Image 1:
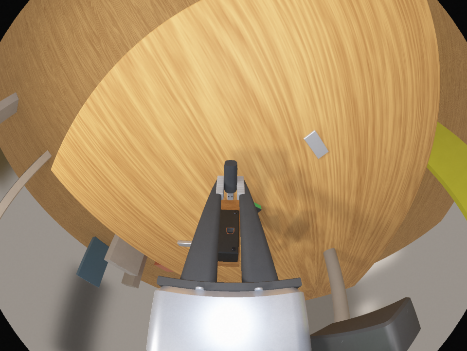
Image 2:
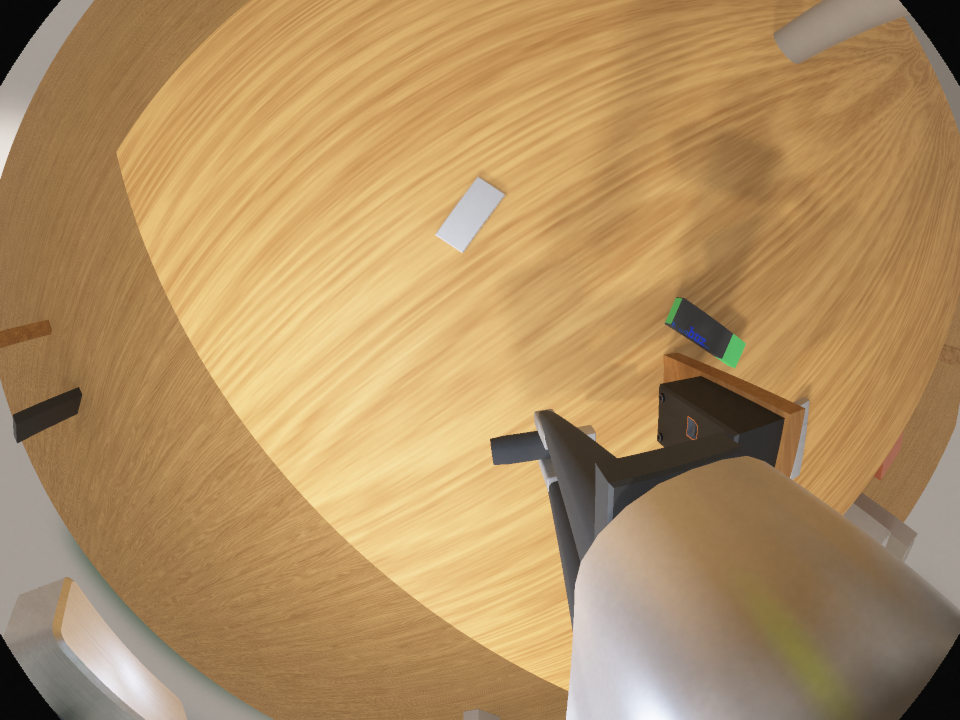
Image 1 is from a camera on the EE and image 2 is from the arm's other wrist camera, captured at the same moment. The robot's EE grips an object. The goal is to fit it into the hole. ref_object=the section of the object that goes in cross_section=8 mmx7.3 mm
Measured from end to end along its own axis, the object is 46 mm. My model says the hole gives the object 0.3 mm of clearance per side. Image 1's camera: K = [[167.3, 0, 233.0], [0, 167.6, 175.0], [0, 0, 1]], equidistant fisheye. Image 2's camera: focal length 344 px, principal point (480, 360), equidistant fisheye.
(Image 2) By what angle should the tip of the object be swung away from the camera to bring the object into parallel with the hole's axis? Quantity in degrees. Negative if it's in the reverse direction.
0
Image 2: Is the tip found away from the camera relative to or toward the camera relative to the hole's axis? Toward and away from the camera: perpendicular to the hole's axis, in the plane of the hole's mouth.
away
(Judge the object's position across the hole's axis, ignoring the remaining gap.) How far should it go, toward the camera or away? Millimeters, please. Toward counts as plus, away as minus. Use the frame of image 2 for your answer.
+14.1 mm
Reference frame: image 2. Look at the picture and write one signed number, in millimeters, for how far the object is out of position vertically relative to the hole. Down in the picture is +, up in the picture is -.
-6.6 mm
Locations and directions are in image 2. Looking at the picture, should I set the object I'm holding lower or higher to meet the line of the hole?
lower
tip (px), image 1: (230, 197)
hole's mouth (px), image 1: (230, 230)
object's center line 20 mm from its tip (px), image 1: (230, 184)
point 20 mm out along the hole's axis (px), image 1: (230, 221)
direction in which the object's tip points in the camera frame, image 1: [-0.02, 0.78, 0.63]
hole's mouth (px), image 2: (692, 429)
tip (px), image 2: (593, 435)
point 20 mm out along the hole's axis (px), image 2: (653, 438)
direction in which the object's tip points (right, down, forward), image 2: [0.99, -0.14, -0.03]
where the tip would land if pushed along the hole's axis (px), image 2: (675, 418)
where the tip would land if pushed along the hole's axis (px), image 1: (229, 220)
